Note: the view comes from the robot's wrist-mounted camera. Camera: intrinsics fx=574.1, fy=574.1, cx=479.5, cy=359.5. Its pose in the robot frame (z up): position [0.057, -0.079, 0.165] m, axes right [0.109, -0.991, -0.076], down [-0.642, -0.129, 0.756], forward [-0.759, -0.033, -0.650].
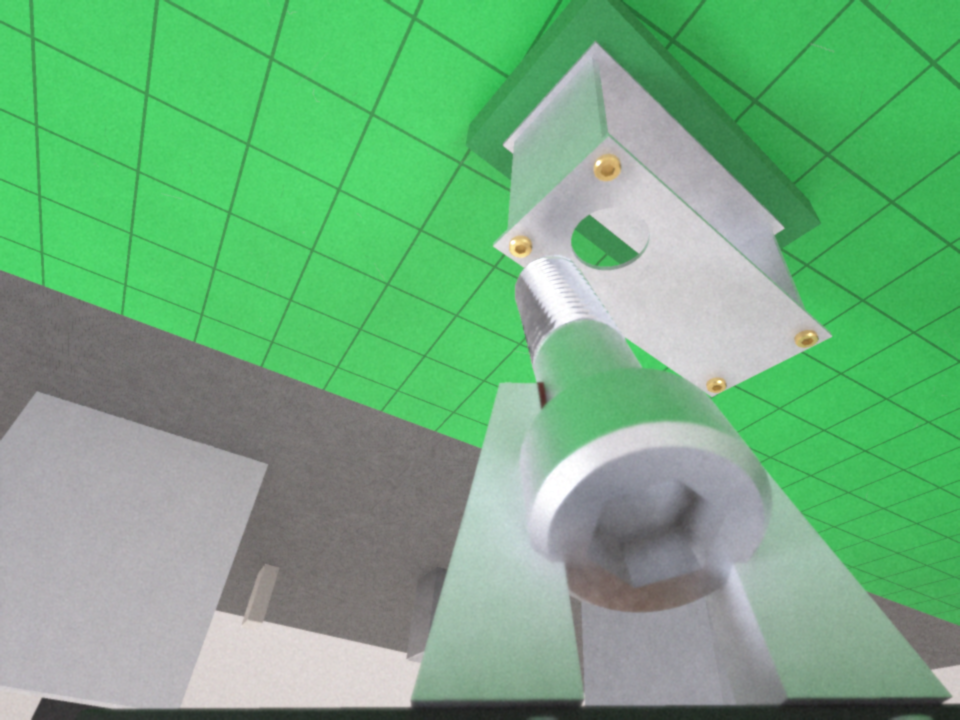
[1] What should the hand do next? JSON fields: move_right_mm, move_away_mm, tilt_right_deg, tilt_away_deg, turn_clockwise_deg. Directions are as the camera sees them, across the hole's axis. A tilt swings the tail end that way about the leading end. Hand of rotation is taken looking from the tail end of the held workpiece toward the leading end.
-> {"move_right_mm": 16.9, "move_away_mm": -5.8, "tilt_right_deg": -10, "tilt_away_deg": 22, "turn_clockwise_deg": 0}

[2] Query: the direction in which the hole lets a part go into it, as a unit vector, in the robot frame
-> [0.00, 0.00, -1.00]

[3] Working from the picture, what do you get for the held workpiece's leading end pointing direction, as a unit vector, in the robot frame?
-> [-0.41, 0.05, -0.91]

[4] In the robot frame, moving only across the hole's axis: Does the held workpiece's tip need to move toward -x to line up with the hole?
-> no

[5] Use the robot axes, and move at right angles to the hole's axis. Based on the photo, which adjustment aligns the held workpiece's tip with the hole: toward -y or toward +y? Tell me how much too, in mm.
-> -y, 14.6 mm
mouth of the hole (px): [609, 240]
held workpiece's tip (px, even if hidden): [549, 289]
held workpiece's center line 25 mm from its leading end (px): [564, 323]
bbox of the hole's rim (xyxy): [571, 207, 649, 270]
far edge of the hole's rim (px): [610, 270]
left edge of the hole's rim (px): [570, 244]
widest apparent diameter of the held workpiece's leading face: 67 px
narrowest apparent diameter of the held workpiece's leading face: 61 px
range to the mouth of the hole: 16.5 cm
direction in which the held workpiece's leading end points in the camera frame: [-0.03, -0.43, 0.90]
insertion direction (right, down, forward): [0.08, -0.76, 0.65]
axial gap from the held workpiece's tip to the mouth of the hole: 11.4 mm
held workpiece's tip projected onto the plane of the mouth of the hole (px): [549, 262]
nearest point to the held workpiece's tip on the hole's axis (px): [612, 267]
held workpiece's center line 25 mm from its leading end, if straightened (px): [550, 358]
